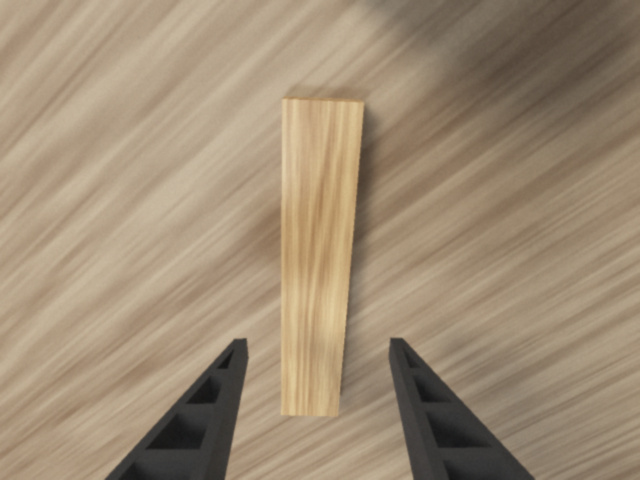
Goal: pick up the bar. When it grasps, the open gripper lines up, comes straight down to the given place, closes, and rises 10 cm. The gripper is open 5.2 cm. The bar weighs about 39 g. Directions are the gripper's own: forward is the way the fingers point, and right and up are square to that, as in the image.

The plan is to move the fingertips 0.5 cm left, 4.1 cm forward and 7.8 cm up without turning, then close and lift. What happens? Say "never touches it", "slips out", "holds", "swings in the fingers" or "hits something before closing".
holds

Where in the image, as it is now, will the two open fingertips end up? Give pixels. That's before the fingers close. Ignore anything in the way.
(237, 115) and (373, 114)

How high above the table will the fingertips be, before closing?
0.9 cm

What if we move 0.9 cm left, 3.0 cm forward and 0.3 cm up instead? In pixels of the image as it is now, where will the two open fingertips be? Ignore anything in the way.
(238, 297) and (357, 296)

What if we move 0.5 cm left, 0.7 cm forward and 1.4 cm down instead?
(241, 364) and (372, 363)

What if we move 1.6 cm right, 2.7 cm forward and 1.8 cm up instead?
(293, 270) and (419, 269)
